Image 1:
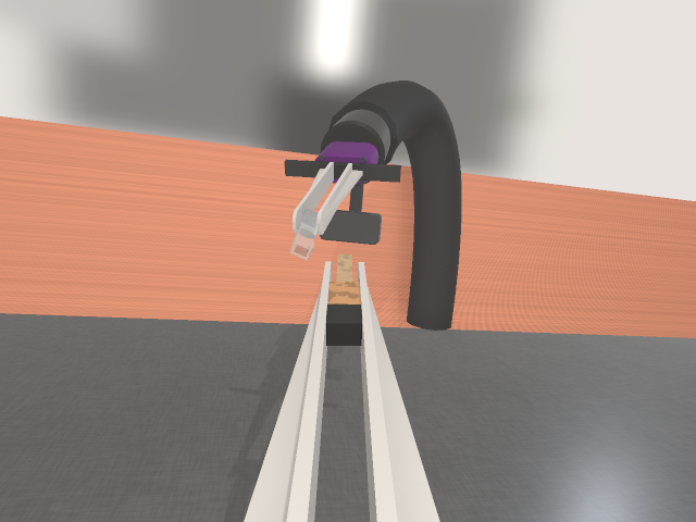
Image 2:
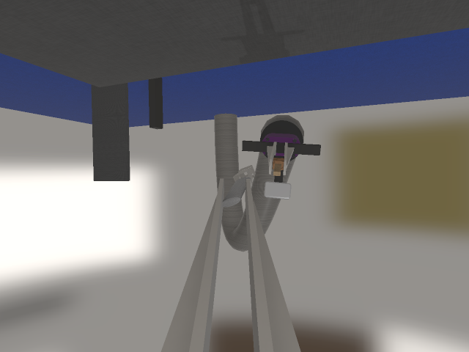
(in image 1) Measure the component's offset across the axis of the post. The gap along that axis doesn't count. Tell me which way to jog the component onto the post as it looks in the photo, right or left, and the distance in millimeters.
Right, 20.0 millimeters
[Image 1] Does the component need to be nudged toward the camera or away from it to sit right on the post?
Toward it
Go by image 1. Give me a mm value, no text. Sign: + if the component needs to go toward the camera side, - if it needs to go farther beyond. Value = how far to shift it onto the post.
10.0
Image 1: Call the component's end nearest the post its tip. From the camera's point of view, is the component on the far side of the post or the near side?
The far side
